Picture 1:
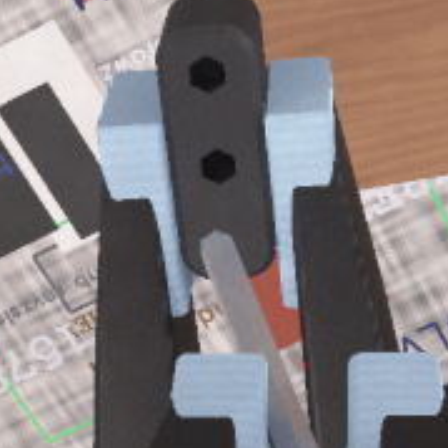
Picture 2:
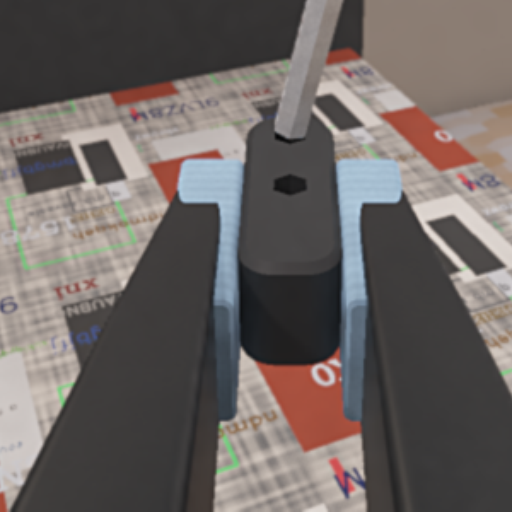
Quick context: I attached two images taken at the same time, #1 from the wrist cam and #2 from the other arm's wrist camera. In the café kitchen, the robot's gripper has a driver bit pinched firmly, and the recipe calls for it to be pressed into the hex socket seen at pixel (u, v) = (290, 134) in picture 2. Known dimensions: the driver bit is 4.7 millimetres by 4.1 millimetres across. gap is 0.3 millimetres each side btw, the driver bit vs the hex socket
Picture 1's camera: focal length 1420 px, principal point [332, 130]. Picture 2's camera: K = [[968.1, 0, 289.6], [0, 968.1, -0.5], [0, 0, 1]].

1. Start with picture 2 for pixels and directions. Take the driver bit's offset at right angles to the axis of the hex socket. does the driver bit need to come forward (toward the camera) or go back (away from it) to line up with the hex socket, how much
back, 19.3 mm
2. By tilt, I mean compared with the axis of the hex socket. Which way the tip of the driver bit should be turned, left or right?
It should be turned to the right.
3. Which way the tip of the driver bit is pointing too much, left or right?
It points too much to the left.
